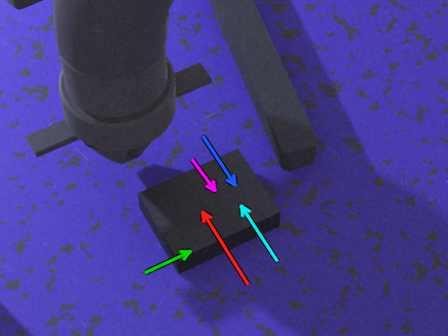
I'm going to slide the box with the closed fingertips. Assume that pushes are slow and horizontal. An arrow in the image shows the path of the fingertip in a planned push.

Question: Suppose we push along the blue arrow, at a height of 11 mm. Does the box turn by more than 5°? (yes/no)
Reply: yes
